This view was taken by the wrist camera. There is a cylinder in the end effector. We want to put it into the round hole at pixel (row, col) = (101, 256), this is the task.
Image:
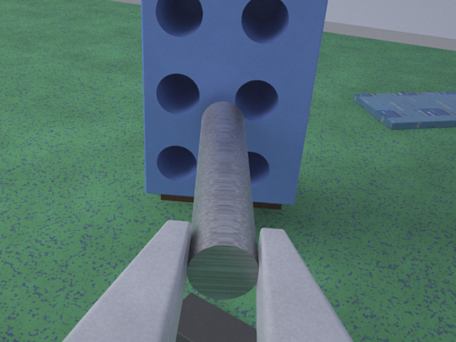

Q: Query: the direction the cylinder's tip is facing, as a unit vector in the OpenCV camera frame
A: [-0.01, -0.50, 0.87]

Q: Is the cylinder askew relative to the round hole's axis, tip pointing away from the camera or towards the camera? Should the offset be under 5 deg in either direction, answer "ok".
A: ok

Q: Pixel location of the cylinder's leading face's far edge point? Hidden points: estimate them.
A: [222, 140]

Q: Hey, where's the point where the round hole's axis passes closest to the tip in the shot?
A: [256, 106]

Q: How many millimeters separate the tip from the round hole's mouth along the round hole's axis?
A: 6.6 mm

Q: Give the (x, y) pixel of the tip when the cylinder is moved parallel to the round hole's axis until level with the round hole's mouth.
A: [223, 116]

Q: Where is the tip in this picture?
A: [223, 121]

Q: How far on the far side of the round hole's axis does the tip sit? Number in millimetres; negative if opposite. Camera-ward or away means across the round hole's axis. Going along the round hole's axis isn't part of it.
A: 8.6

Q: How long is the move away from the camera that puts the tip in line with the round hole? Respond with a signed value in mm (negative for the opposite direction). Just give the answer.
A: -8.6

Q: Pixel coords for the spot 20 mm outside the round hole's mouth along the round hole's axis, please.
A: [257, 117]

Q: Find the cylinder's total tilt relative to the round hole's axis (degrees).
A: 3 deg
